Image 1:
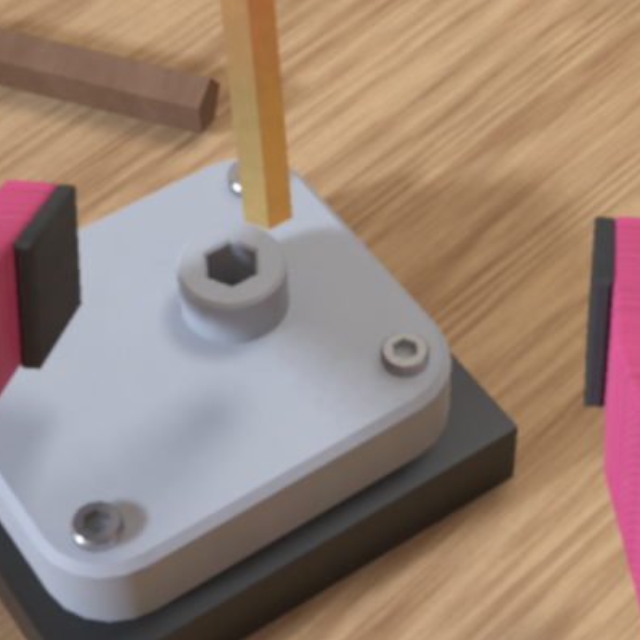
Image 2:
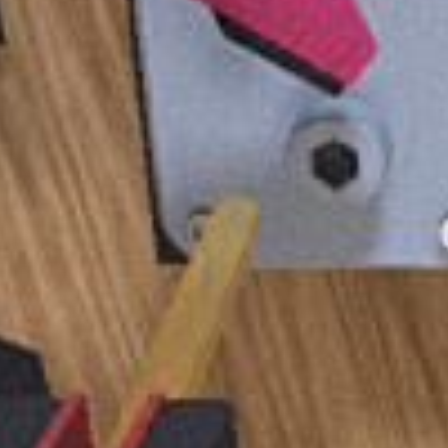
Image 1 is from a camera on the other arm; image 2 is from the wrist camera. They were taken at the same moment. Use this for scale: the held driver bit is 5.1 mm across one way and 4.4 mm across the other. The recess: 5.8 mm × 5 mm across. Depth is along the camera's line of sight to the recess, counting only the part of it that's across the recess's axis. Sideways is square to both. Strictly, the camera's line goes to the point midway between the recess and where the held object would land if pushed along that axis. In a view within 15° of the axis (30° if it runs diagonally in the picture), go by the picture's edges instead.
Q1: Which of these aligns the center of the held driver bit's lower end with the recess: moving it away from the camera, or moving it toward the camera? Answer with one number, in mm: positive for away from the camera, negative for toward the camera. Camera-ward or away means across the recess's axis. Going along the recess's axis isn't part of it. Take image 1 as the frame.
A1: 6.7
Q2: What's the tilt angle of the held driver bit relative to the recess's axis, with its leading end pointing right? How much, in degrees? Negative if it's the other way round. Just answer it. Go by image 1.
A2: 0.7
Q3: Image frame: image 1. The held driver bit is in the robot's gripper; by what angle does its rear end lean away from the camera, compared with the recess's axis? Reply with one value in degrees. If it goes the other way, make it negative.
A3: 1.4
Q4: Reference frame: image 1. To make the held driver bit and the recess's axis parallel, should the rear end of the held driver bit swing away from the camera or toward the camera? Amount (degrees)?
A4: 1.4° toward
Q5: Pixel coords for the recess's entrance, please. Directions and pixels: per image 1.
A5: [231, 262]
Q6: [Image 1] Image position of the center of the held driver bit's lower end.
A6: [267, 211]
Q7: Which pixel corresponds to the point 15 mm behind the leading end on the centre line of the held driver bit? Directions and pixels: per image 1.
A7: [256, 94]
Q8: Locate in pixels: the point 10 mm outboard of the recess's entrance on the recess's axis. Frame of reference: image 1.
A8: [224, 196]
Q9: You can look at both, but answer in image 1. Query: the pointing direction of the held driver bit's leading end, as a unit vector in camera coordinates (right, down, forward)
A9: [0.00, 0.64, 0.77]
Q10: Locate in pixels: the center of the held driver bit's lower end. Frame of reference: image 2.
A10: [238, 217]
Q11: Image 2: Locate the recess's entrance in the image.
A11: [334, 164]
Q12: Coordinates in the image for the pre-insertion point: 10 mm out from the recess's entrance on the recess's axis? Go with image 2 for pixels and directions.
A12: [320, 197]
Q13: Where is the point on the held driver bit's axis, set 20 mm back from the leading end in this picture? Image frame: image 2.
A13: [205, 296]
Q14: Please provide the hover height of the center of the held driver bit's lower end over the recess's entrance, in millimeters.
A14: 14.9
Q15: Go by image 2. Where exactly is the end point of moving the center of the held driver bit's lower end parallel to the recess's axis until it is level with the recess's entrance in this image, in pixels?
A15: [263, 166]
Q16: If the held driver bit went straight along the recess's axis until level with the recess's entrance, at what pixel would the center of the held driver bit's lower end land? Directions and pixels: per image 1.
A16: [275, 311]
